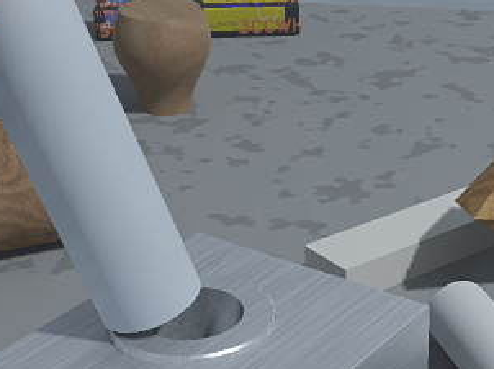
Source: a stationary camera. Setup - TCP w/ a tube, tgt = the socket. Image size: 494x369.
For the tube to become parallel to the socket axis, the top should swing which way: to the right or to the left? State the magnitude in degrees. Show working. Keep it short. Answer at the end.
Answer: Tip at [151, 300]
50 mm back along its center line: [30, 48]
If it were straight, that would be at [127, 26]
The difference has a component of 98.4 px to the left
At about 6.5 px/mm, that's 98.4 / 6.5 = 15.1 mm
Its top leans asin(15.1 / 50) = 18° that way, so its tip points to the right
Answer: right, 18°
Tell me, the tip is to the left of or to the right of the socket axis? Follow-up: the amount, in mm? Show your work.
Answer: Tip at [151, 300], socket at [191, 312]
Gap along the axis ≈ 2.9 mm
Pushed straight in, it lands at [152, 314]
Its miss has a component of 39.0 px to the left
Scale that way ≈ 5.71 px/mm
Offset = 39.0 / 5.71 = 6.8 mm
Answer: left, 6.8 mm
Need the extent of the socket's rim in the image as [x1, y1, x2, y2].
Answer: [138, 287, 244, 339]
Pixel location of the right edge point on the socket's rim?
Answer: [243, 308]
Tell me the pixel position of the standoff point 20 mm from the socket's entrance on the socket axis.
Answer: [184, 211]
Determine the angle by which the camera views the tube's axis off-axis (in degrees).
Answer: 61°
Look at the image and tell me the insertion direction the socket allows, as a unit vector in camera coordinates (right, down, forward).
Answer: [-0.01, 0.87, 0.49]
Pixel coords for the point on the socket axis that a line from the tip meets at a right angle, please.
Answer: [190, 298]
